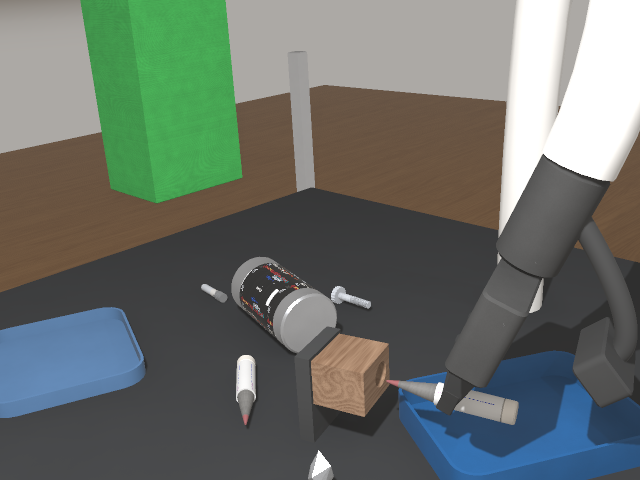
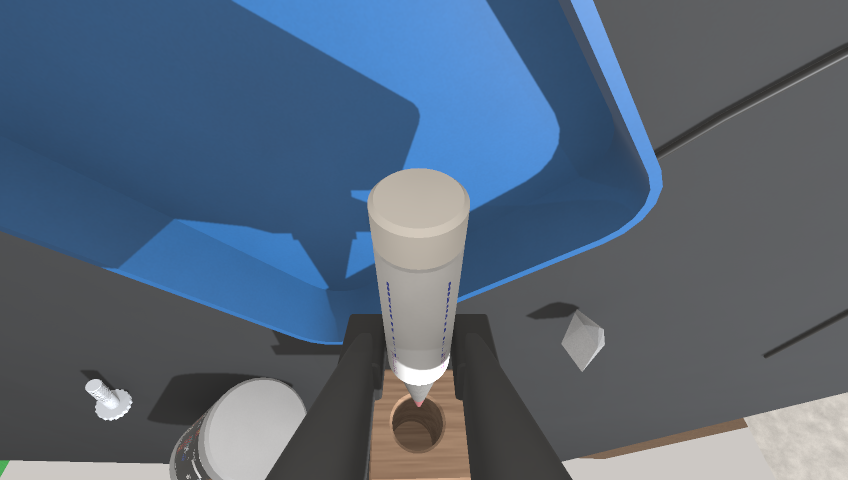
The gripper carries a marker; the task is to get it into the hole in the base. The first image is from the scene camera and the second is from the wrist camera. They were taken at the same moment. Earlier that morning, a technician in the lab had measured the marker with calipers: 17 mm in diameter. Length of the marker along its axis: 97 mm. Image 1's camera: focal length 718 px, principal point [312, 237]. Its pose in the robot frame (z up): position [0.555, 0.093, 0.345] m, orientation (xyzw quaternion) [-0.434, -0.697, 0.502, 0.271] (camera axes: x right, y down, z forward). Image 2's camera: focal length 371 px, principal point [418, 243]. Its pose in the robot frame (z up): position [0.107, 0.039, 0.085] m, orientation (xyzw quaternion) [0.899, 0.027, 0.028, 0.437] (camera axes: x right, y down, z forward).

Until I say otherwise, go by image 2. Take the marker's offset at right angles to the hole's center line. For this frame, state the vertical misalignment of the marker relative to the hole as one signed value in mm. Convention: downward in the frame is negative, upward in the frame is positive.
+4.7 mm
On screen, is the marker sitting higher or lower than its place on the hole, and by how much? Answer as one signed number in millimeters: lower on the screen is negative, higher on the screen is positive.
+4.7 mm
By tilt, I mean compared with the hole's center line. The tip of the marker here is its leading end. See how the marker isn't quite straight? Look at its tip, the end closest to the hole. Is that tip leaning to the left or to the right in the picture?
Right
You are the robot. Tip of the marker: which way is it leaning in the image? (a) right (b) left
a
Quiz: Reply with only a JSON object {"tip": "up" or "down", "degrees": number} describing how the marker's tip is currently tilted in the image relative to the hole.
{"tip": "down", "degrees": 4}
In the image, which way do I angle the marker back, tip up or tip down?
Tip up
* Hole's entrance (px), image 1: [380, 374]
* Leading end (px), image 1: [386, 380]
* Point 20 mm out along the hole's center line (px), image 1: [405, 379]
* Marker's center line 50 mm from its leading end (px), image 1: [451, 397]
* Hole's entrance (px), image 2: [417, 421]
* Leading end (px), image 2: [418, 404]
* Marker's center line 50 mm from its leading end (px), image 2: [418, 336]
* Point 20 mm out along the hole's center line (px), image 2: [422, 406]
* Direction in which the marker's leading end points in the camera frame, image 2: [0.00, 0.67, 0.74]
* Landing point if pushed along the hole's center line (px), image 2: [417, 407]
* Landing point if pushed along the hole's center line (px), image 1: [381, 379]
